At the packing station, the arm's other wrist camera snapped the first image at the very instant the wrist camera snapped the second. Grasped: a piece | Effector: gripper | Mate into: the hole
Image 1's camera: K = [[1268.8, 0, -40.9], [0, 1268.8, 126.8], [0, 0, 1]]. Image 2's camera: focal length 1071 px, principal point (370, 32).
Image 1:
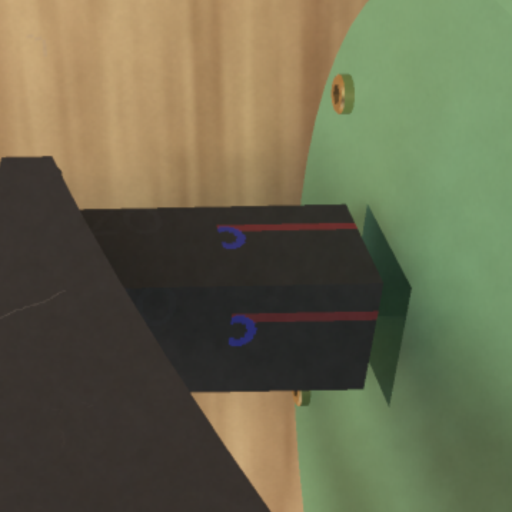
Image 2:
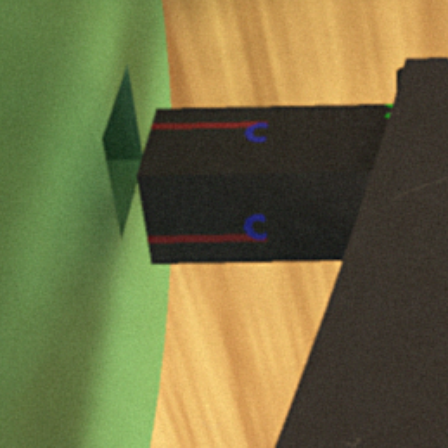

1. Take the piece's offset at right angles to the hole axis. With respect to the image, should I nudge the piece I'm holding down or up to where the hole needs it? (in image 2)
up
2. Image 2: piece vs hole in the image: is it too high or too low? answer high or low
low
